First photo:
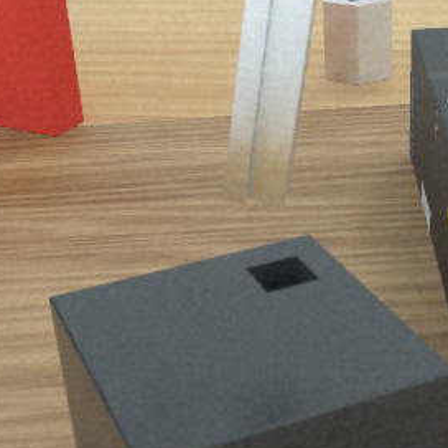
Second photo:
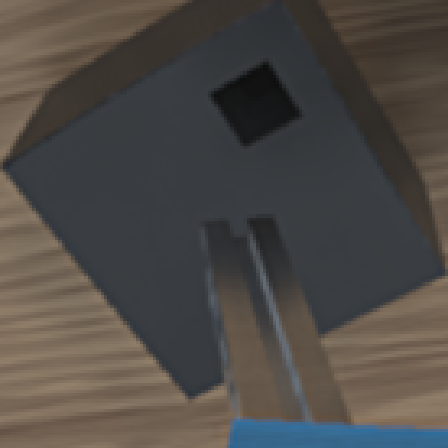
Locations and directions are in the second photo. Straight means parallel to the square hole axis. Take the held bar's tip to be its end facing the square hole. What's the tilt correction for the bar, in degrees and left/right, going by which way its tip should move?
9° right
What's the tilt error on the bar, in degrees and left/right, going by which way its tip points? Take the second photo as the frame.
9° left
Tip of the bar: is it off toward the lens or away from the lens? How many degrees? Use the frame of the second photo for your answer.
Away from the lens, 6°
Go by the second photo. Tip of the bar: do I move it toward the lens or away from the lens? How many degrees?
Toward the lens, 6°
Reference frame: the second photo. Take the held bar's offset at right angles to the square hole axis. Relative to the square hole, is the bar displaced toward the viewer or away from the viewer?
Away from the viewer
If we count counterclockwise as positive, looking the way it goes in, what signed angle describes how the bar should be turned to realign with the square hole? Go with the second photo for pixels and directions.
31°
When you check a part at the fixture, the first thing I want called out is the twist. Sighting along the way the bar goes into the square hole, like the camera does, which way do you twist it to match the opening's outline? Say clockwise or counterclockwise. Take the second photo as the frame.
counterclockwise
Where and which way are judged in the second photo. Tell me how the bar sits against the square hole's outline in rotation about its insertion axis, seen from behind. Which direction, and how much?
Clockwise, 31 degrees
